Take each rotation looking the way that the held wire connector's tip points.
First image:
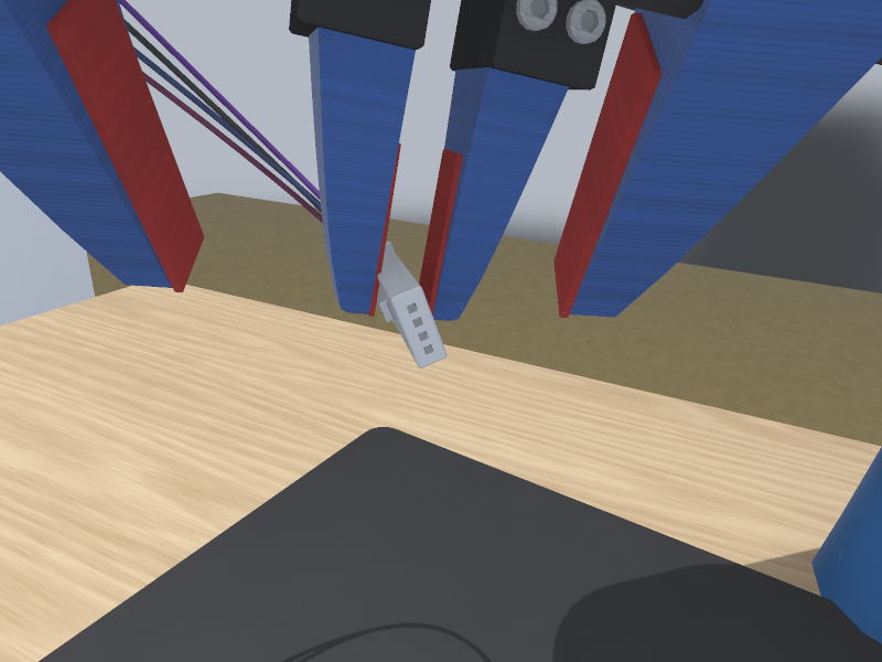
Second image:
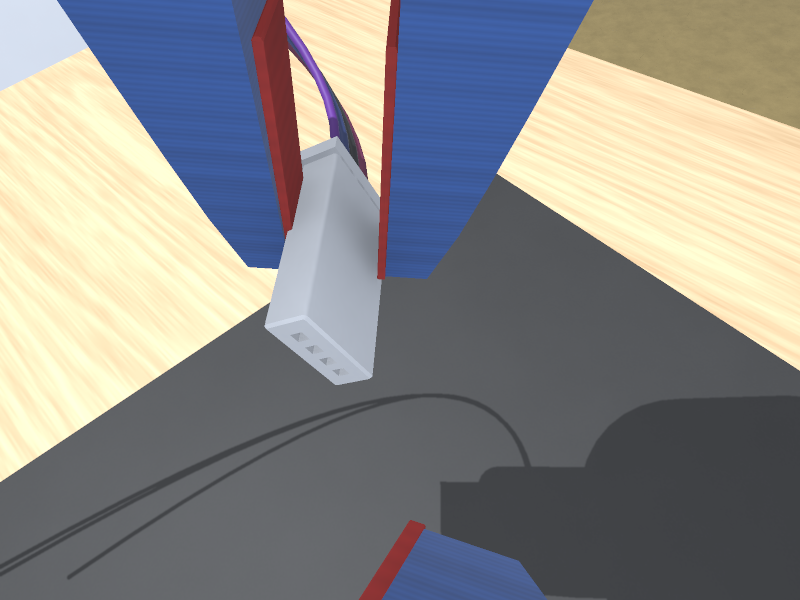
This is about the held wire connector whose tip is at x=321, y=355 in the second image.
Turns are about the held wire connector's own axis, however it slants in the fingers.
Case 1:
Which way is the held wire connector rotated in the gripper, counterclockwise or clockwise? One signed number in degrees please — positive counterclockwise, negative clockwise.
-30
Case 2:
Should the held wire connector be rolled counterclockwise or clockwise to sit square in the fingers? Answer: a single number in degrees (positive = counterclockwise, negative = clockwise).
30
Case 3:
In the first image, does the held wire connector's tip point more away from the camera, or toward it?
toward
